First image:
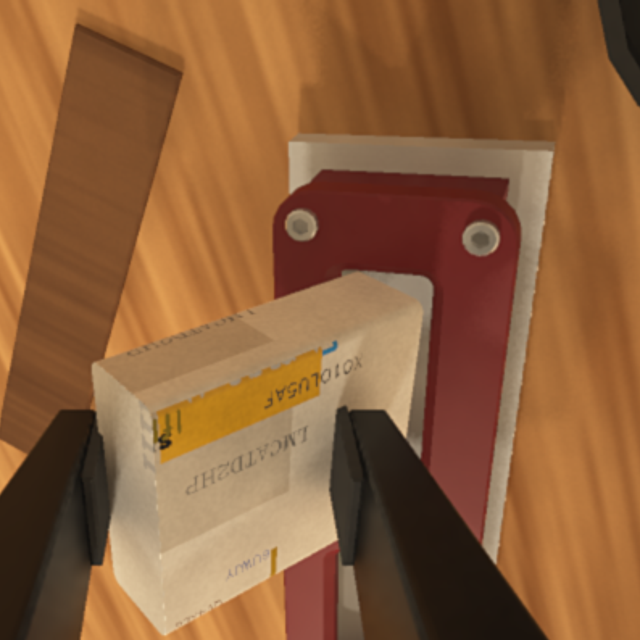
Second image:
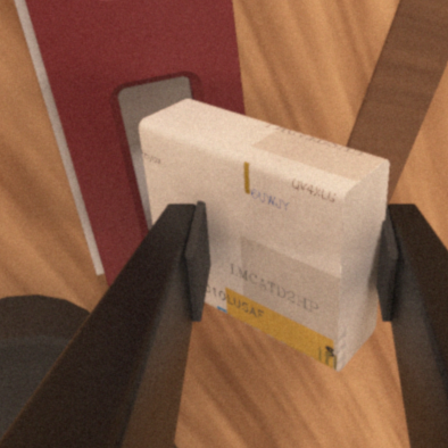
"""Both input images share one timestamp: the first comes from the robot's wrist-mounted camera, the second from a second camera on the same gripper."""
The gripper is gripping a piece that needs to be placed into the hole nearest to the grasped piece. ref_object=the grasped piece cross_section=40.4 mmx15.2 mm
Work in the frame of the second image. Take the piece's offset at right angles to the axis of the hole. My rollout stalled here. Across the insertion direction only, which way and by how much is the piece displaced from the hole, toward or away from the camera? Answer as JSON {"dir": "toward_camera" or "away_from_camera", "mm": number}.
{"dir": "away_from_camera", "mm": 2.0}
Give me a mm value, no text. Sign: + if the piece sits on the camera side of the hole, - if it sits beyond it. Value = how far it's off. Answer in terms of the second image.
-2.0
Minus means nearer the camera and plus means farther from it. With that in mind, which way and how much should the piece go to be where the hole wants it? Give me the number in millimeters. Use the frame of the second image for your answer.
-2.0 mm
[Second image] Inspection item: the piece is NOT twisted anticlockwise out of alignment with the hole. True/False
True
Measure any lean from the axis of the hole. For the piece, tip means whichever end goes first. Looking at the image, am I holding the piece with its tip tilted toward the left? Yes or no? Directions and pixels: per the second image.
Yes
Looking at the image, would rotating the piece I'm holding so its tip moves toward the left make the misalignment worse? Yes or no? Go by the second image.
Yes
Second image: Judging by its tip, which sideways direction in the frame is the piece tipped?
Left
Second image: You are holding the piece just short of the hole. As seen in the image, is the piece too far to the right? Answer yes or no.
No
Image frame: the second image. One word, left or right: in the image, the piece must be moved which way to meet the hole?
right
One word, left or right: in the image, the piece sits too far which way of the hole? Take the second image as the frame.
left
